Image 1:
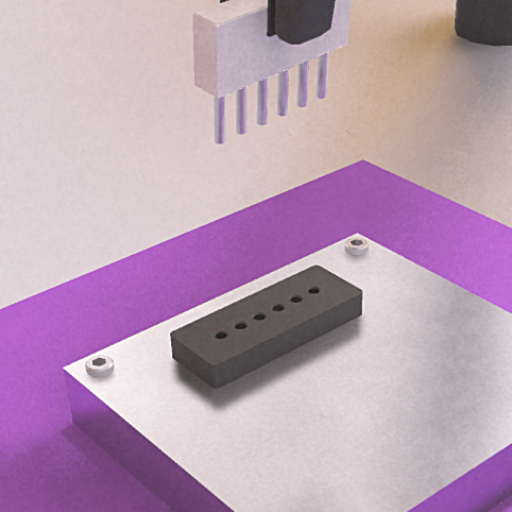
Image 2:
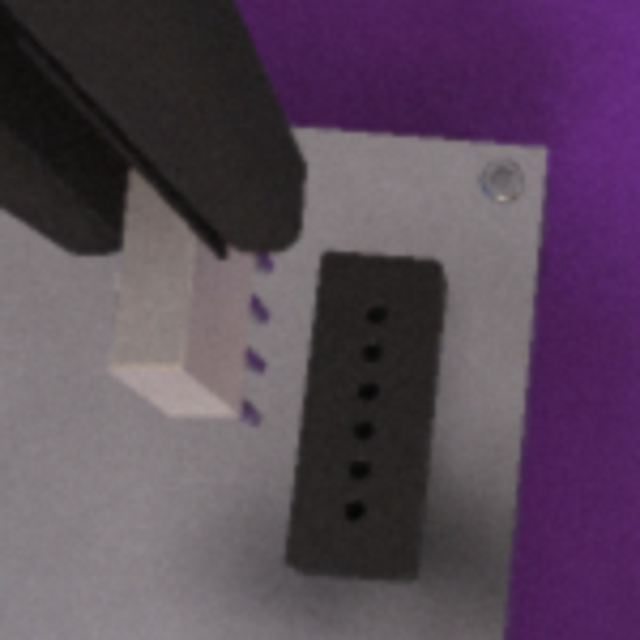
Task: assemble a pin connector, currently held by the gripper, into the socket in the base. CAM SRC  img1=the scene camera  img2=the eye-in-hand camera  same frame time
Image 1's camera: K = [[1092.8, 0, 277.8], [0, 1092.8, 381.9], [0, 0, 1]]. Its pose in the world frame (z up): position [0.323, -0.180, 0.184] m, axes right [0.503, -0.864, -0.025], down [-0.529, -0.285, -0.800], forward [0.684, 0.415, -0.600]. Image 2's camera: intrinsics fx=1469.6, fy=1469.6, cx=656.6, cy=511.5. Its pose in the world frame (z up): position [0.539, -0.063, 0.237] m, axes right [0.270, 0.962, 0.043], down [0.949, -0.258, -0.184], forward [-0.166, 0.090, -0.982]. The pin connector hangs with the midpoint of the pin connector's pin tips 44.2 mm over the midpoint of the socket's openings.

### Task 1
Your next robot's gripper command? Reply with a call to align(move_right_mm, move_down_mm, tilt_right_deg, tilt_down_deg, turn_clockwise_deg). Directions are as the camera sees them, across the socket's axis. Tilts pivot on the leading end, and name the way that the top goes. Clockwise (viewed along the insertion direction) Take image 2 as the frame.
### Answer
align(3.1, 0.2, 7, 2, 3)
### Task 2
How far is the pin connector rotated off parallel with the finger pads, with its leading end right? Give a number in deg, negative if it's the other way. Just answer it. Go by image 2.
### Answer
0
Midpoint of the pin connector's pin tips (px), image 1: (272, 117)
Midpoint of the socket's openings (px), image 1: (268, 311)
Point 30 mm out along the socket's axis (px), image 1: (264, 182)
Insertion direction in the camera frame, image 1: [0.02, 0.80, 0.60]
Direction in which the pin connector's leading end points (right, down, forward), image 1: [-0.03, 0.73, 0.68]
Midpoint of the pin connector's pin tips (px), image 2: (262, 290)
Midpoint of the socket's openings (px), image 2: (365, 409)
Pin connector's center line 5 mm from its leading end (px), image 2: (244, 270)
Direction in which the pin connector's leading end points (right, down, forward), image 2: [0.07, 0.22, 0.97]
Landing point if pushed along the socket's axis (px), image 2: (340, 407)
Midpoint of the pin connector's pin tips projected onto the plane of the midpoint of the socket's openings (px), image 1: (278, 317)
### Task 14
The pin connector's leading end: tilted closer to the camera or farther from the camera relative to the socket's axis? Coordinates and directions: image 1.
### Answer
Farther
